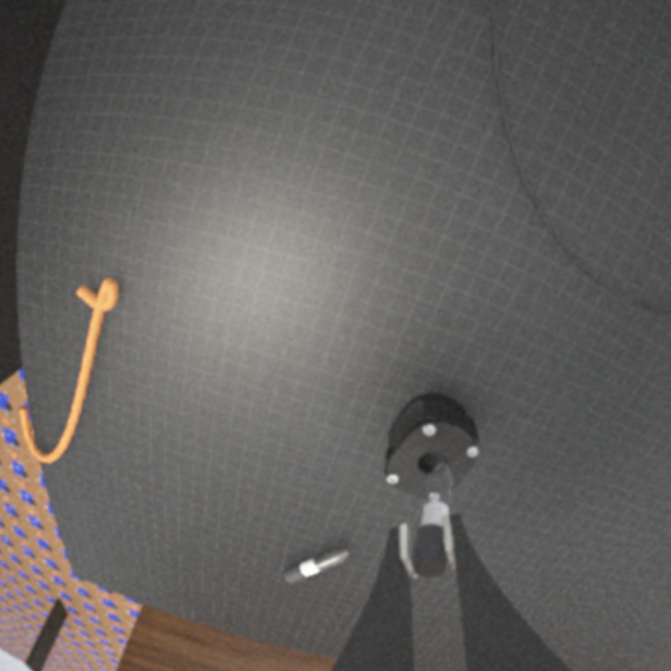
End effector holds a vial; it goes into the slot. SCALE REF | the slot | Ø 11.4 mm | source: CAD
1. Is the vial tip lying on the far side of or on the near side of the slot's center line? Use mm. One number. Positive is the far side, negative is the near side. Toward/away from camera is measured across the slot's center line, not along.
-7.2

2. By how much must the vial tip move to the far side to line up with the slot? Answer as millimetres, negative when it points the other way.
7.2

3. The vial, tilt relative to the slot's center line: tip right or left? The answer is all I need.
right

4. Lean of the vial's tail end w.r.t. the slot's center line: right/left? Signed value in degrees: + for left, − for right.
10

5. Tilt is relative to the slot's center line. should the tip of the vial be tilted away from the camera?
yes

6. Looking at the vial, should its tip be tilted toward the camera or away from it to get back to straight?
away
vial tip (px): [442, 463]
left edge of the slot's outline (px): [418, 466]
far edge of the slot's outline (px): [433, 475]
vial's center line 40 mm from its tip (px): [430, 550]
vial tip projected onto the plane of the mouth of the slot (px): [440, 449]
